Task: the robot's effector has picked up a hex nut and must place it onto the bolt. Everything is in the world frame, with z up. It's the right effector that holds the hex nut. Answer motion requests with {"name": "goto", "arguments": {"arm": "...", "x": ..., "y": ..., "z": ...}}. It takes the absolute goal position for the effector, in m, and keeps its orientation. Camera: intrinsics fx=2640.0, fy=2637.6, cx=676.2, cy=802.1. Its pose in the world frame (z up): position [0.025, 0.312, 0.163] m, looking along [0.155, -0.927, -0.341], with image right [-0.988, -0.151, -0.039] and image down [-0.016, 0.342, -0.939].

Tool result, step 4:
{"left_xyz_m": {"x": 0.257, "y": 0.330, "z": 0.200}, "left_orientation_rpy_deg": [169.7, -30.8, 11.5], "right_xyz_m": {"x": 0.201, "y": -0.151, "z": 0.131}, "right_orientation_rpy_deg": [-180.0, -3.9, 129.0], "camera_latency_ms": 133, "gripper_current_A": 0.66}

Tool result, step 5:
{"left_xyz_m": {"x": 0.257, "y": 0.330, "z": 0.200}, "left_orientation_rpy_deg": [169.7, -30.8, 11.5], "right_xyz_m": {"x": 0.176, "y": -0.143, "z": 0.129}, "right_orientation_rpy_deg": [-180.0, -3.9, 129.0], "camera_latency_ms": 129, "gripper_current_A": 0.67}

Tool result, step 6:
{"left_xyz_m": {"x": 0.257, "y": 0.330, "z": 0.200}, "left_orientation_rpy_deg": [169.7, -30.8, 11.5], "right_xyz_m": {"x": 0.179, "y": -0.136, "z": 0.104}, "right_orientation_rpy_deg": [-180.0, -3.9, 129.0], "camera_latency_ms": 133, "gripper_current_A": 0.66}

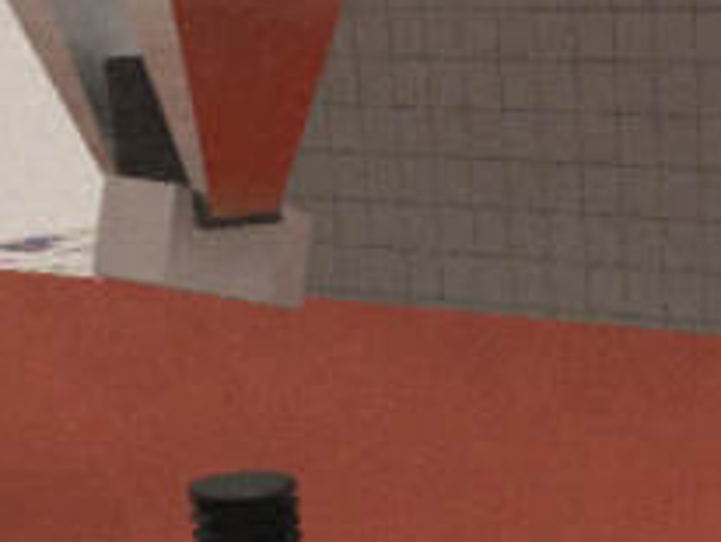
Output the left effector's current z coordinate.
0.200

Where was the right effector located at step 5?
{"x": 0.176, "y": -0.143, "z": 0.129}

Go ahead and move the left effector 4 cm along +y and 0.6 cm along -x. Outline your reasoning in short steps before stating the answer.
Now at {"x": 0.257, "y": 0.330, "z": 0.200}
Move by {"x": -0.006, "y": 0.040, "z": 0.000}
x: 0.257 - 0.006 = 0.251
y: 0.330 + 0.040 = 0.370
z: 0.200 + 0.000 = 0.200
Final answer: {"name": "goto", "arguments": {"arm": "left", "x": 0.251, "y": 0.370, "z": 0.200}}

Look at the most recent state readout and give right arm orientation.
[-180.0, -3.9, 129.0]
